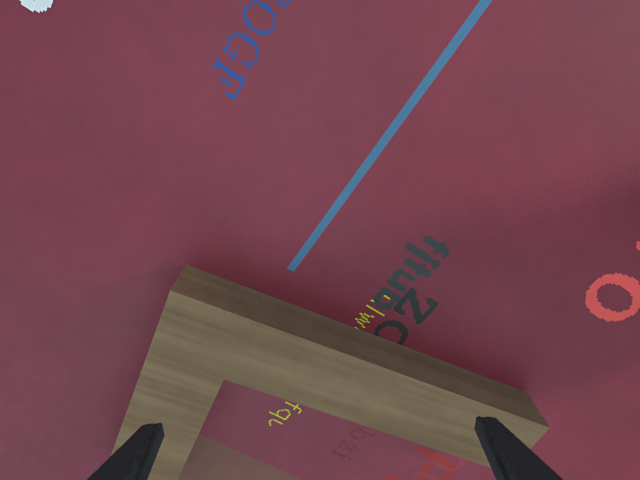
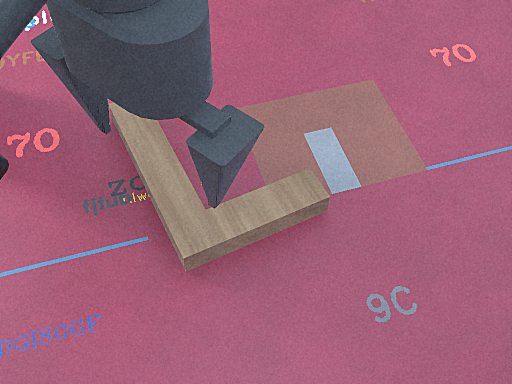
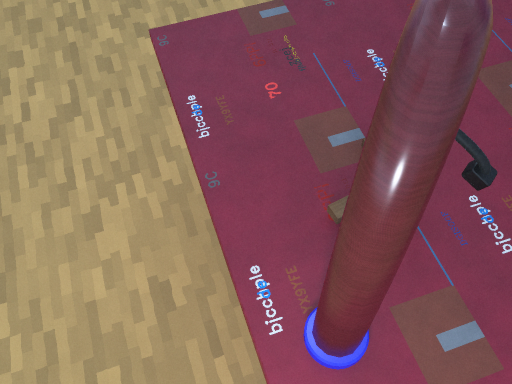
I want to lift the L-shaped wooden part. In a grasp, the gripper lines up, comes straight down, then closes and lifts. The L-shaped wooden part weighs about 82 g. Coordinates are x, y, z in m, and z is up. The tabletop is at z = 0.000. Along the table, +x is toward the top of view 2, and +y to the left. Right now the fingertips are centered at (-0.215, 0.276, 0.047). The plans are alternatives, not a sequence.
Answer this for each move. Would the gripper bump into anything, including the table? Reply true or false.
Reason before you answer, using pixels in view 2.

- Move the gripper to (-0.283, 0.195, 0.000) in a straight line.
Path of the gripper's tip: (157, 166) to (274, 288)
Height above the table: 0.047 m to 0.000 m
After 0.070 m, a finger hits the L-shaped wooden part at (173, 205).
Answer: true

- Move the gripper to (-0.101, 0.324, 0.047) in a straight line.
Path of the gripper's tip: (157, 166) to (111, 53)
Height above the table: 0.047 m to 0.047 m
Nothing is in the way.
Answer: false

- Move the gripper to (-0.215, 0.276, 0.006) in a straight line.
Path of the gripper's tip: (157, 166) to (164, 200)
Height above the table: 0.047 m to 0.006 m
After 0.028 m, a finger hits the L-shaped wooden part at (213, 224).
Answer: true

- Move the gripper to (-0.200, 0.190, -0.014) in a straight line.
Path of the gripper's tip: (157, 166) to (277, 200)
Height above the table: 0.047 m to -0.014 m
After 0.049 m, a finger hits the L-shaped wooden part at (271, 215).
Answer: true
